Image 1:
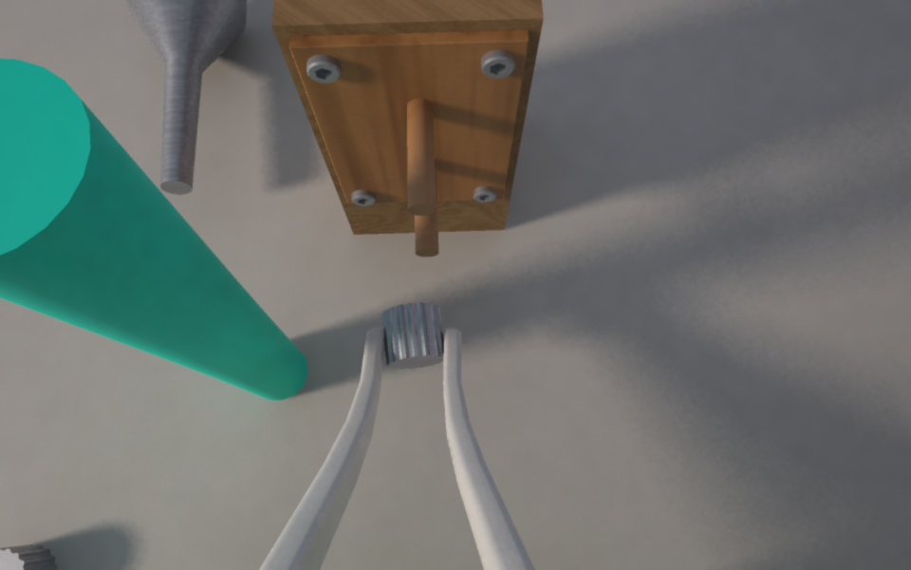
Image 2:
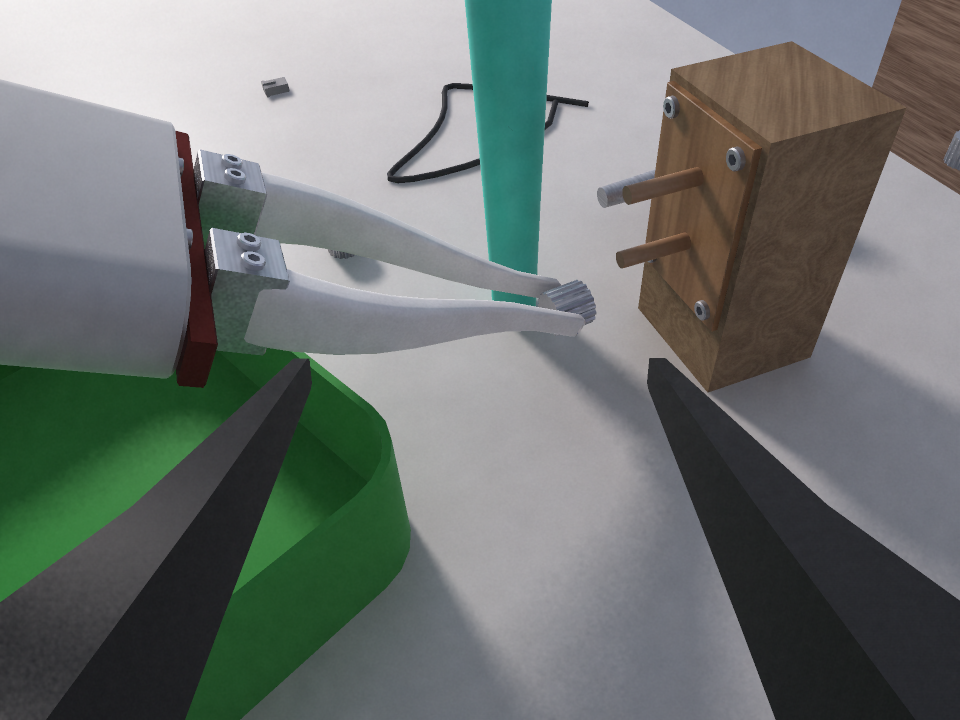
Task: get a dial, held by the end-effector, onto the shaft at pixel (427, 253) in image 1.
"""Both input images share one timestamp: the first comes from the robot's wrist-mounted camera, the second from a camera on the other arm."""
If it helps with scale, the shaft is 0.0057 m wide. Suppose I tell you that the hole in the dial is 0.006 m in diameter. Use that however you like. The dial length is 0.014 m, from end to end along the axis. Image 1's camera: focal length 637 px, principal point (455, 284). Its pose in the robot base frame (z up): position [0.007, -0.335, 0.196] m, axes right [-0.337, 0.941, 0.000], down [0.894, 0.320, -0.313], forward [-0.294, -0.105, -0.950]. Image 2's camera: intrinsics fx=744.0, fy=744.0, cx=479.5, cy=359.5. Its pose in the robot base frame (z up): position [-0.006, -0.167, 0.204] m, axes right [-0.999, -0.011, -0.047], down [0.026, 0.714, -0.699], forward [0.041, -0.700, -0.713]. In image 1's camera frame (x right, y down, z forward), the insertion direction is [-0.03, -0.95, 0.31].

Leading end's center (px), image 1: (410, 311)
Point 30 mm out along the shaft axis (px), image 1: (429, 376)
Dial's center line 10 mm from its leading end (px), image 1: (415, 348)
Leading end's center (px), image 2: (584, 301)
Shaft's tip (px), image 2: (620, 260)
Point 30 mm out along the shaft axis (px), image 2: (535, 284)
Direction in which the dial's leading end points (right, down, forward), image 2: [0.89, -0.35, 0.29]
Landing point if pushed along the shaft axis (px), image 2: (608, 293)
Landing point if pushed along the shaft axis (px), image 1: (410, 278)

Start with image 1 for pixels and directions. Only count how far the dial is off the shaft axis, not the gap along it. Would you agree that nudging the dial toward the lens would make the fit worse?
No

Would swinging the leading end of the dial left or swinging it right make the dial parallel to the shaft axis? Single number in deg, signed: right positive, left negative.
6

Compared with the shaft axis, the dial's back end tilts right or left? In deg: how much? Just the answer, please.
Right, 6°

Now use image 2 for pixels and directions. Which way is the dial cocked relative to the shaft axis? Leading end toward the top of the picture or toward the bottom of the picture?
Up

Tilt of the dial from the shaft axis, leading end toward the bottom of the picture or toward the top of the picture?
Up
